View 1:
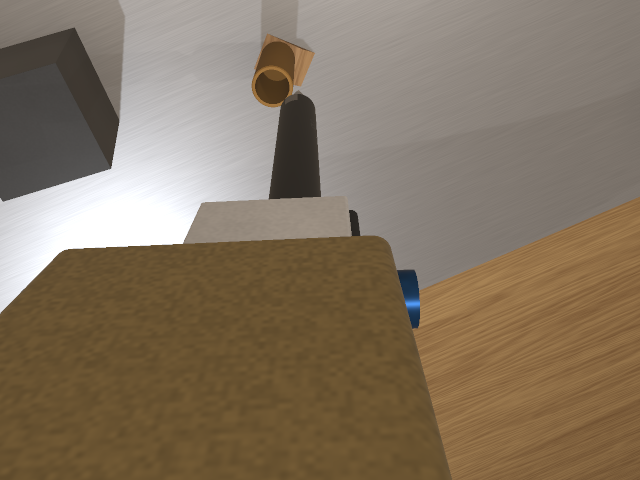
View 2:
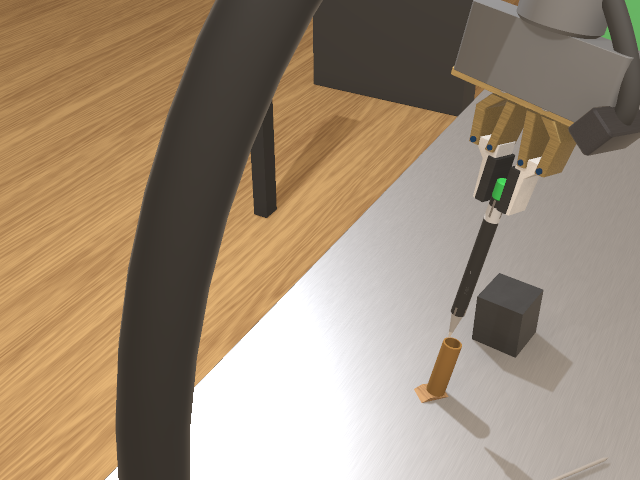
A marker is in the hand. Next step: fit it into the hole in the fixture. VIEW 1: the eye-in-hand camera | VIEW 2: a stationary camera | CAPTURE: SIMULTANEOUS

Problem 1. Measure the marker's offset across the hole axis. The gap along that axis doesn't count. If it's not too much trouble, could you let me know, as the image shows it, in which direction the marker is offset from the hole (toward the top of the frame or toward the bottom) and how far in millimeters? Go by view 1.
Toward the top of the frame, 1 mm

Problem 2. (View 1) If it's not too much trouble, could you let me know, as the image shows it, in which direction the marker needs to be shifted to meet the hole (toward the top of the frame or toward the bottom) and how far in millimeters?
Toward the bottom of the frame, 1 mm

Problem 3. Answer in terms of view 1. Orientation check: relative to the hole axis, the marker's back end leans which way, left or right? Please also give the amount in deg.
0°
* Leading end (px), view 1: (298, 91)
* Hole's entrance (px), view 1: (272, 87)
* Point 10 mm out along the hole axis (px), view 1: (270, 94)
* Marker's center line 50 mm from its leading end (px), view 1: (297, 137)
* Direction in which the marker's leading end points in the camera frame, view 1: [-0.03, -0.50, 0.87]
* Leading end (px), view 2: (448, 337)
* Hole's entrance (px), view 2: (452, 343)
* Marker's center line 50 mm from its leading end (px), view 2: (467, 286)
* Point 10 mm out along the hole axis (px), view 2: (456, 333)
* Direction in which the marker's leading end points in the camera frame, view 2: [-0.20, 0.85, 0.49]
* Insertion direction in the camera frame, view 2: [-0.20, 0.85, 0.49]
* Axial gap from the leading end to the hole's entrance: 10 mm
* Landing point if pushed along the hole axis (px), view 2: (445, 346)
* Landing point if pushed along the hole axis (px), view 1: (298, 85)

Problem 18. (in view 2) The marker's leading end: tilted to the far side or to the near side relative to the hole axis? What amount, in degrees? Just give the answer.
0°
